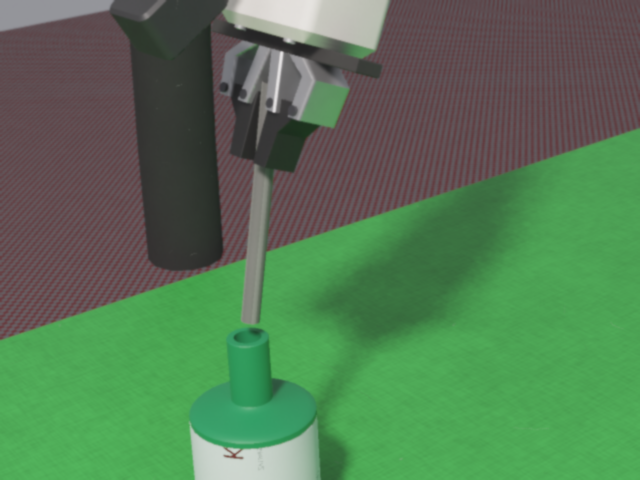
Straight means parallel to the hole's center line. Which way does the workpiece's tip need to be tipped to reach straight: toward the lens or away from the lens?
Away from the lens, by 7°.

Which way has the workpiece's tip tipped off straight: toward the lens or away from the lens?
Toward the lens, by 7°.

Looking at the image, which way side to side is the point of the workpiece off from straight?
Left

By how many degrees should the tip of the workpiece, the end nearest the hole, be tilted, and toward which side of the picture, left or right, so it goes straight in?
9° to the right

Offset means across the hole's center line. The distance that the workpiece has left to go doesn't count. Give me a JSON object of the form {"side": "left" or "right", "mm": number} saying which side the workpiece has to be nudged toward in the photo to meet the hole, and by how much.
{"side": "left", "mm": 1.8}

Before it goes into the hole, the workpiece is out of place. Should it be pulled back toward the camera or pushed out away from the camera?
Pushed out
